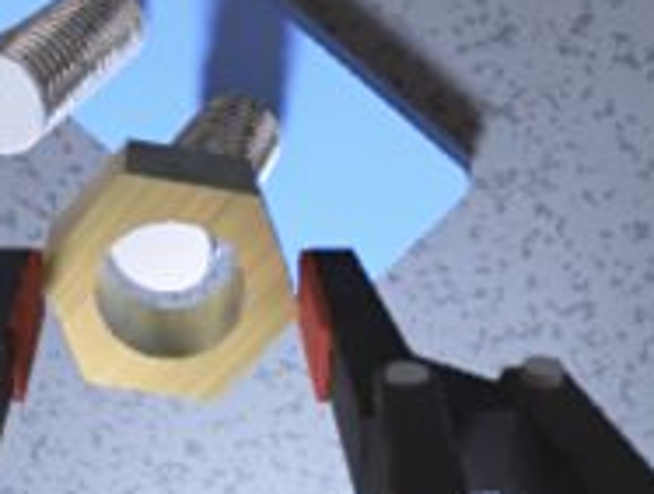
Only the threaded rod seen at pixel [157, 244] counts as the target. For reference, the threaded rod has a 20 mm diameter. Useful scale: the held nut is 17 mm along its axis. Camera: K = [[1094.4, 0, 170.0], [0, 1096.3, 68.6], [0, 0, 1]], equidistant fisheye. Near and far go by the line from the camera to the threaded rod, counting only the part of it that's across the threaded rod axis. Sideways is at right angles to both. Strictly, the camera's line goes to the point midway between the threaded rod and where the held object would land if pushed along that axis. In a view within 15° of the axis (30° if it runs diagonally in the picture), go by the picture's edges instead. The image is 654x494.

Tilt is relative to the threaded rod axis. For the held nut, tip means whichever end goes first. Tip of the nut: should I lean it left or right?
Right.

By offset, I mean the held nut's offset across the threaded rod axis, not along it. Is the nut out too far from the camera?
No

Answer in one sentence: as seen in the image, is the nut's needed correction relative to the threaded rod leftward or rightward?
Its needed correction is leftward.

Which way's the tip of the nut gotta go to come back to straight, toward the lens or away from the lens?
Toward
